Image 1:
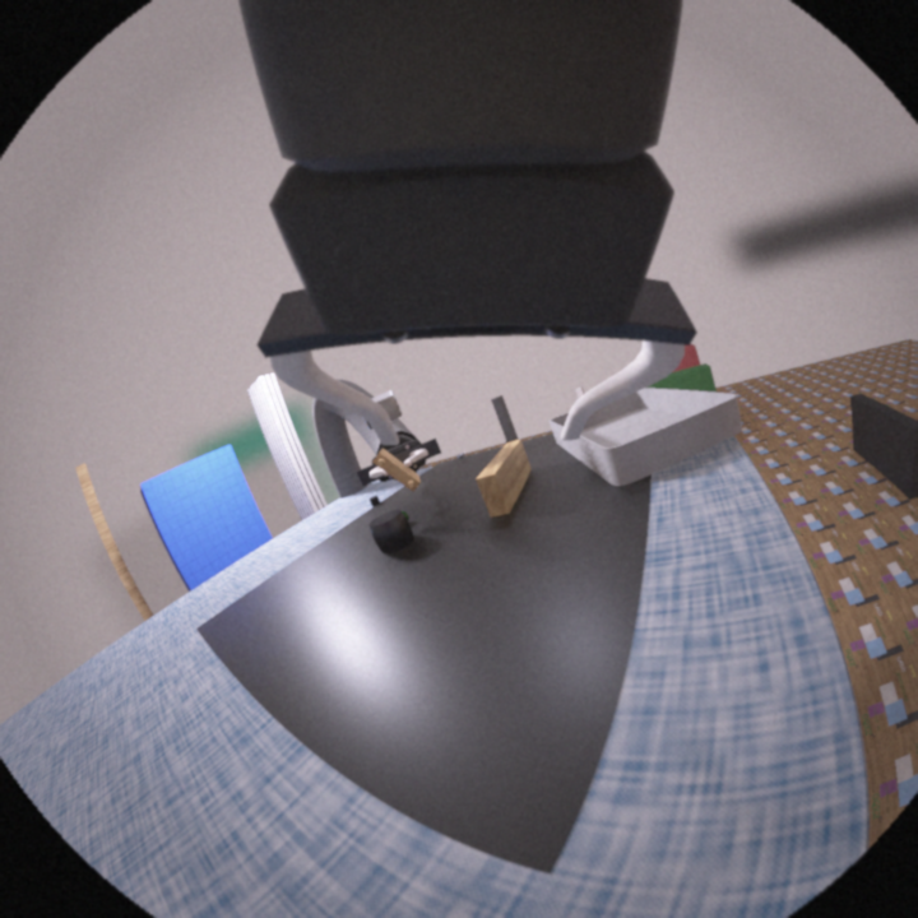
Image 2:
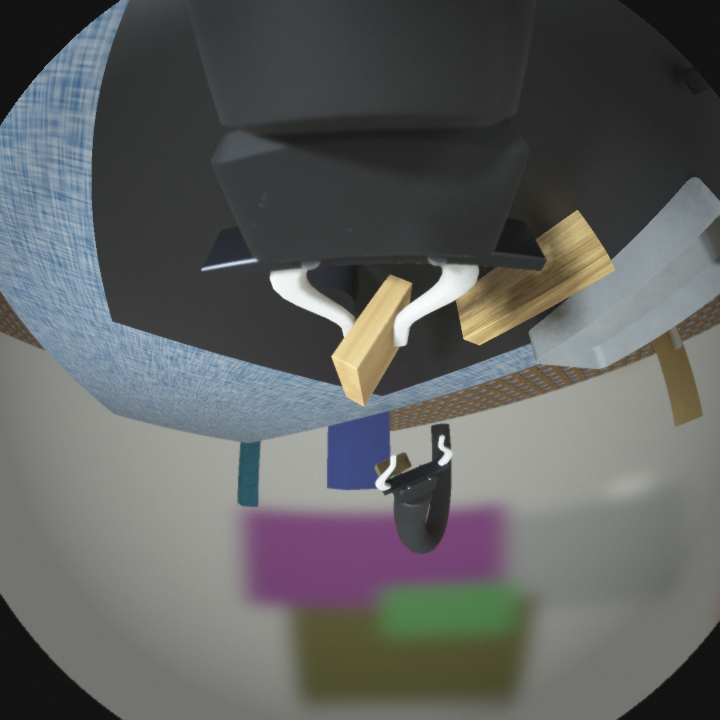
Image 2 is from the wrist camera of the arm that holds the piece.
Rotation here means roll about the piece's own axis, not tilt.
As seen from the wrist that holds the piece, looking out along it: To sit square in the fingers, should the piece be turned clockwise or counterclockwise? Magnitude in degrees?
Counterclockwise, 30 degrees
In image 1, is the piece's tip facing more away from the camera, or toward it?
Toward
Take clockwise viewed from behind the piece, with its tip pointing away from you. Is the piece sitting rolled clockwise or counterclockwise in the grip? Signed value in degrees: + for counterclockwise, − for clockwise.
-30
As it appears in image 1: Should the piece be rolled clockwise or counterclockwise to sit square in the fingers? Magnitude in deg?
Clockwise, 30 degrees
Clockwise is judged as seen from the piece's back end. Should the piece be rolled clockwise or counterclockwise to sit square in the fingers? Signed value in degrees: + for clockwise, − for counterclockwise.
-30
